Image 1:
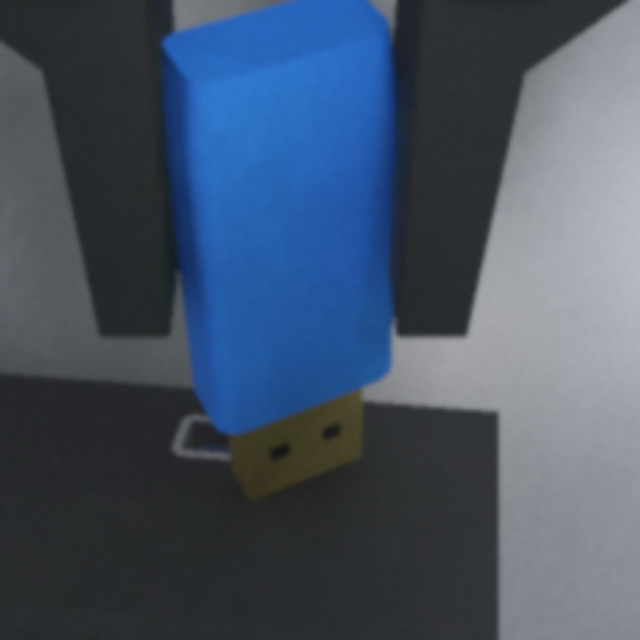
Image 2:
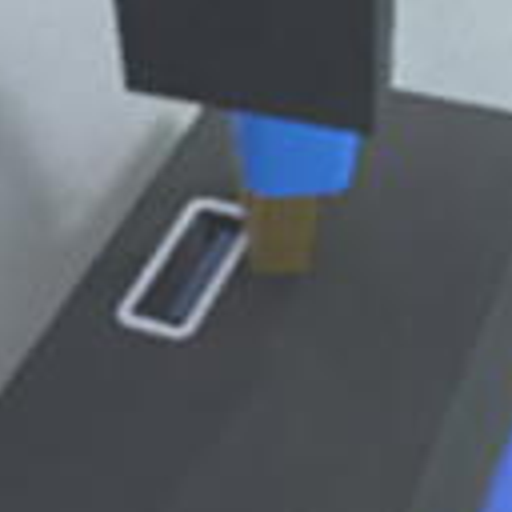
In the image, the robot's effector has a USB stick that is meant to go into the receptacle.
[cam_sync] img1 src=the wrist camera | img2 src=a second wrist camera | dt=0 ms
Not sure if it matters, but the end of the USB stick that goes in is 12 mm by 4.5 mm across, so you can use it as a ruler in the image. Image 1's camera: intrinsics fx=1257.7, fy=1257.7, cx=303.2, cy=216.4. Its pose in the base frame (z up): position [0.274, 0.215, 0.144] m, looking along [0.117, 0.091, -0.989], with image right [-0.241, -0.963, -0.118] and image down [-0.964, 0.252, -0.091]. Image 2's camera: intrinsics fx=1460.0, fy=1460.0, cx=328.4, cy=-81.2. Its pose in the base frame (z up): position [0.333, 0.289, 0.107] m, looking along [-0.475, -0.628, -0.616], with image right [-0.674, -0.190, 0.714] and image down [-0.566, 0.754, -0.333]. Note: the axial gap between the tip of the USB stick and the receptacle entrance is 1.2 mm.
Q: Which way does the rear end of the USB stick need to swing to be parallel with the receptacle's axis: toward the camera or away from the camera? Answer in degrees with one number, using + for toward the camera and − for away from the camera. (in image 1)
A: -12
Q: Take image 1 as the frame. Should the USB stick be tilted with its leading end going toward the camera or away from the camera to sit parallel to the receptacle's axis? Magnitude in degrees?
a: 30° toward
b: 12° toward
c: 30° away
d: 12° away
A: b
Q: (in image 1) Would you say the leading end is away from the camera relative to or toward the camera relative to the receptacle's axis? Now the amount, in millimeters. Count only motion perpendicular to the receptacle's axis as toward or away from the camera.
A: 5.4 mm toward
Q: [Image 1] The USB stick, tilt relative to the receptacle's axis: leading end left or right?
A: Right
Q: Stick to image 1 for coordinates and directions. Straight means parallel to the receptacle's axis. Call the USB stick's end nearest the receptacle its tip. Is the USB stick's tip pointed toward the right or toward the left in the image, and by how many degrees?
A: Toward the right, 2°
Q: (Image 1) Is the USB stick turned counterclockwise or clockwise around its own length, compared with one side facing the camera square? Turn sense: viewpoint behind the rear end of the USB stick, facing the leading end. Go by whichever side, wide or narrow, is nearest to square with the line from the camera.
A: Counterclockwise
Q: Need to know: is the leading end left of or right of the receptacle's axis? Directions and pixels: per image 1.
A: Right
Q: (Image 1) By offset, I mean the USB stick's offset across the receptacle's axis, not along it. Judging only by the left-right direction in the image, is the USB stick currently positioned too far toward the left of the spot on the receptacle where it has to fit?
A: No
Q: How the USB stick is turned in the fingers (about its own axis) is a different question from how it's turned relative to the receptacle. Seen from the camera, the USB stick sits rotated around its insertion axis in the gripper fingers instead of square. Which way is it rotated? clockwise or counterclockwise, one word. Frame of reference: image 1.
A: counterclockwise
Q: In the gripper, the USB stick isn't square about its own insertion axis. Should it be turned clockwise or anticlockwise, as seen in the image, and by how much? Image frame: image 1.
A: clockwise, 25°
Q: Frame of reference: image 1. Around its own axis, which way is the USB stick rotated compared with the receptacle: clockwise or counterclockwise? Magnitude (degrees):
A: 33° counterclockwise
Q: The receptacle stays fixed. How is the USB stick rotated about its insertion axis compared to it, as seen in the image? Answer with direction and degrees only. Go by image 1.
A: counterclockwise 33 degrees
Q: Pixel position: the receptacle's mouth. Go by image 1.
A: x=245, y=440
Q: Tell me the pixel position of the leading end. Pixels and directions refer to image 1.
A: x=297, y=463
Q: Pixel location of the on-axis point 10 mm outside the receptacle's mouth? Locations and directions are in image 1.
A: x=243, y=357
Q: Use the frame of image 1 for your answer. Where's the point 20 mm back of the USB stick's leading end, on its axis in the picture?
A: x=290, y=316
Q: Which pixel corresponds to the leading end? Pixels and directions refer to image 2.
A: x=268, y=216
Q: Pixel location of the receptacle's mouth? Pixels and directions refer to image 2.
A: x=191, y=265
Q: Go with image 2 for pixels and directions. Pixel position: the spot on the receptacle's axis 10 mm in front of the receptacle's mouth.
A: x=171, y=174
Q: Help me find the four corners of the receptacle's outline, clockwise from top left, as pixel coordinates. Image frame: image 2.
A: x=199, y=206, x=251, y=218, x=182, y=329, x=127, y=314
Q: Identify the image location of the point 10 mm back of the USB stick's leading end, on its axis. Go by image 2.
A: x=278, y=132
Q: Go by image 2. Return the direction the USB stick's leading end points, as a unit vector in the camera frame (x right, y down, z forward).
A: [-0.10, 0.78, 0.61]
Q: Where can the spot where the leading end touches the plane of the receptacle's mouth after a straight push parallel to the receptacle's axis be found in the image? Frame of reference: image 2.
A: x=270, y=226
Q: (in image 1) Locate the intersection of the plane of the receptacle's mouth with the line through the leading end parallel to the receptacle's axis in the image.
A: x=297, y=473
